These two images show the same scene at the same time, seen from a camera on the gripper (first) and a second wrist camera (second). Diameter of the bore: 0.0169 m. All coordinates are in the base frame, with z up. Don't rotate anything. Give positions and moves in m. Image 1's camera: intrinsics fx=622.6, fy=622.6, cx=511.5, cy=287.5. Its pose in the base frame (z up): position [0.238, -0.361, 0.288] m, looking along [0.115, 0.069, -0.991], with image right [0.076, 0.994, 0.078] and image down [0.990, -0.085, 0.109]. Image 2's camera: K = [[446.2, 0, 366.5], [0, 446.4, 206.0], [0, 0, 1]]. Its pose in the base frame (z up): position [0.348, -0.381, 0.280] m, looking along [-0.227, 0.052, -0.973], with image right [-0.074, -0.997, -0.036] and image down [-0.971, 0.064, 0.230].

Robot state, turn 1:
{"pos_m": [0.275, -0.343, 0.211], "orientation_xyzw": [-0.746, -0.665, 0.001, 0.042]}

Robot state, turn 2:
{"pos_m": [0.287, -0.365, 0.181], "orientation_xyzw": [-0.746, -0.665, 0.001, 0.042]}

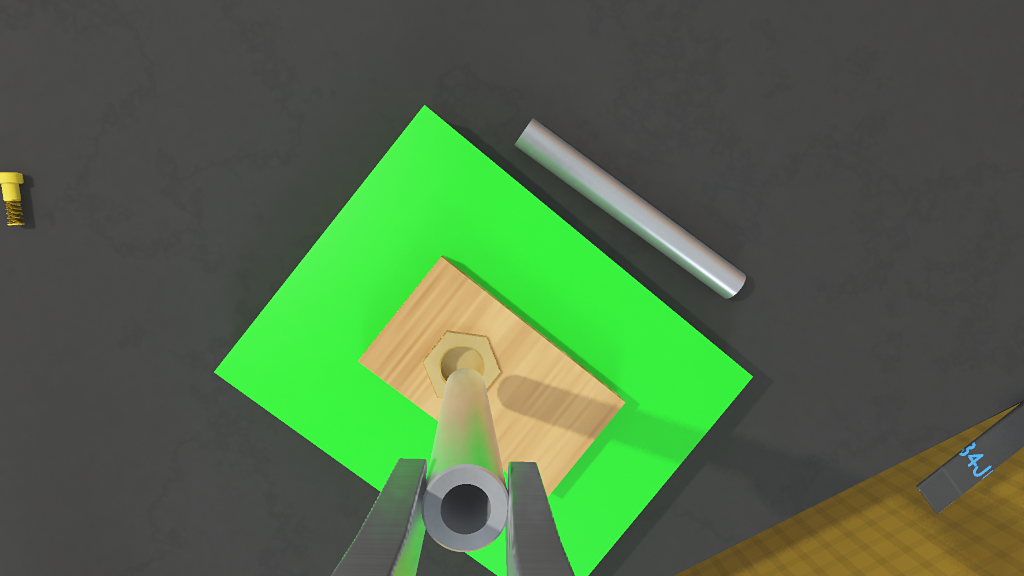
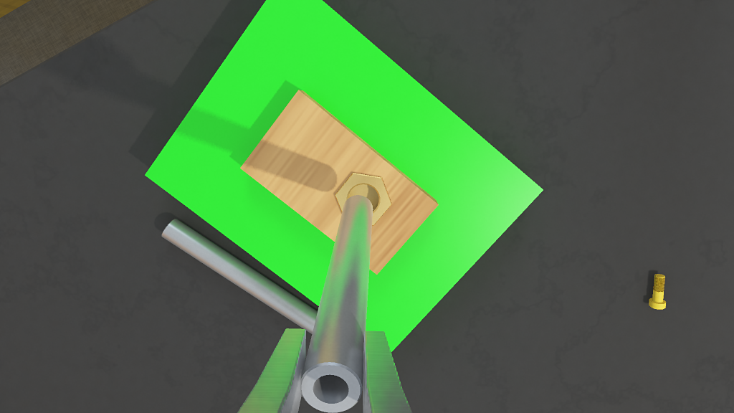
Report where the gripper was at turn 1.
[0.275, -0.343, 0.211]

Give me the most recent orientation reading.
[-0.746, -0.665, 0.001, 0.042]

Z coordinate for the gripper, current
0.181 m

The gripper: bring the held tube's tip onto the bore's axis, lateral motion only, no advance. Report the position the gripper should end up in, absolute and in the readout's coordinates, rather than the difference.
[0.286, -0.366, 0.181]
